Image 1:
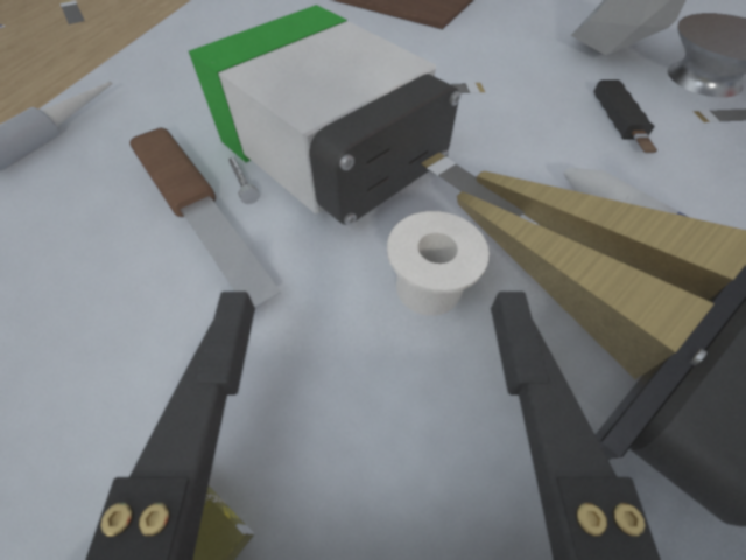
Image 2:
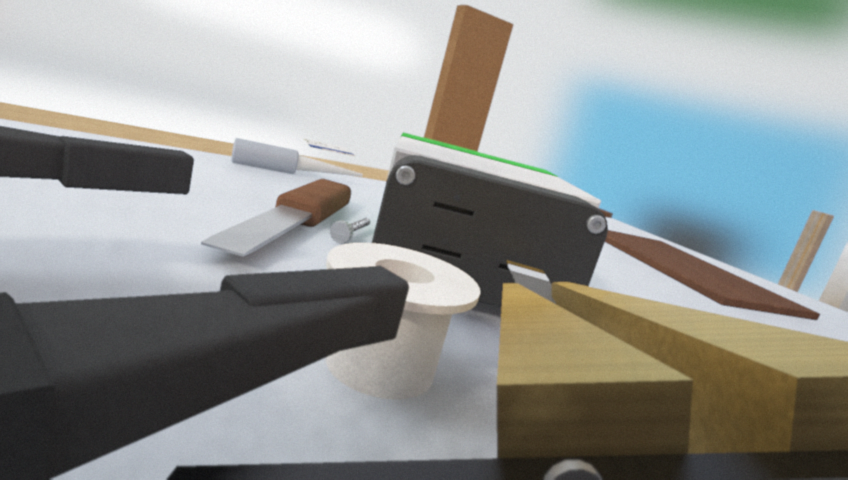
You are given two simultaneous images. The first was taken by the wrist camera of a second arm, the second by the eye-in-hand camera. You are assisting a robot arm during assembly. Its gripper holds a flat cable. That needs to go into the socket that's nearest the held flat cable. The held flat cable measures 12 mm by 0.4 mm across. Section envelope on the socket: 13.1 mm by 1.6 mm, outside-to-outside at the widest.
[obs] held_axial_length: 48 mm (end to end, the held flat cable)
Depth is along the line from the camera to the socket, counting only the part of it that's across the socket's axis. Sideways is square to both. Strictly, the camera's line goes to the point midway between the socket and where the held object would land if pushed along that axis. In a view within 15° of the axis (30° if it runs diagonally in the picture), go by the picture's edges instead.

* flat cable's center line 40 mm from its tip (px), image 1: [502, 206]
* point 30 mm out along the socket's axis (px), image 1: [470, 190]
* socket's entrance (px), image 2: [518, 270]
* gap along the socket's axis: 7 mm
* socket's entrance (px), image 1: [418, 157]
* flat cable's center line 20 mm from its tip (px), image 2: [536, 288]
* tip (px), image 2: [524, 265]
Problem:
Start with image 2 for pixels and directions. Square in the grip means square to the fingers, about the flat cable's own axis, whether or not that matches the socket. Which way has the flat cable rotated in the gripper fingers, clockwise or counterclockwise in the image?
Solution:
Clockwise
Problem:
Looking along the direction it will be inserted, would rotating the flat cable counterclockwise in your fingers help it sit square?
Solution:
Yes
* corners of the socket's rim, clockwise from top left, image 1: [409, 162], [428, 150], [428, 153], [409, 165]
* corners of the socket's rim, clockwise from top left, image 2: [500, 263], [538, 273], [536, 277], [498, 268]
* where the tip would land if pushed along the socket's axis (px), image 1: [419, 151]
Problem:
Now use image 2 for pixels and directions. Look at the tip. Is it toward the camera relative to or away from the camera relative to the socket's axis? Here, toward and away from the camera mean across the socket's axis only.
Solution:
toward
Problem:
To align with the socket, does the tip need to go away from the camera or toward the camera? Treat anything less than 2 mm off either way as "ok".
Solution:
away
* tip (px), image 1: [430, 158]
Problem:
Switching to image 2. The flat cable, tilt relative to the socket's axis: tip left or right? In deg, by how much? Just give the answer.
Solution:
right, 2 deg
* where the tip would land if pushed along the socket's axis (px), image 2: [520, 259]
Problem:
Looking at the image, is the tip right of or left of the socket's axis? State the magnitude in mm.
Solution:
right, 3 mm
